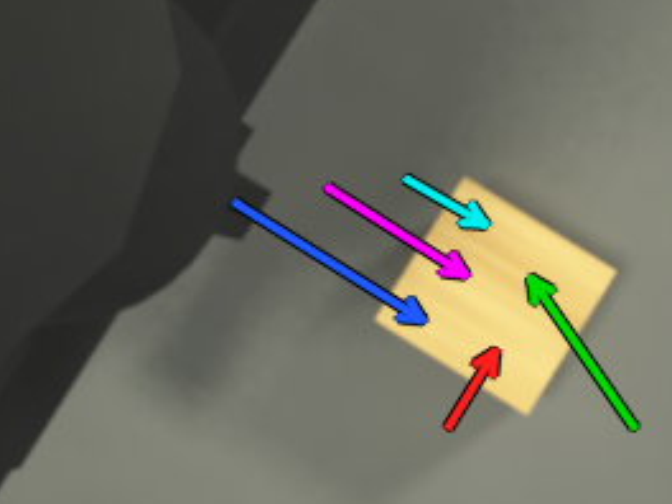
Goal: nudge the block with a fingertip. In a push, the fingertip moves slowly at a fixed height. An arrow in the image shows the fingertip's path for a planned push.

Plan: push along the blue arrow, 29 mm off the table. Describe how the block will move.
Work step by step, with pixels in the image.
The push goes from (235, 203) to (422, 319).
In the image, it goes mostly right.
The center of mass is at (498, 296).
The push's line passes below the center of mass.
Pushing right, below the center of mass, turns it counterclockwise.
Answer: It slides, and turns counterclockwise by about 15° (seen from above).
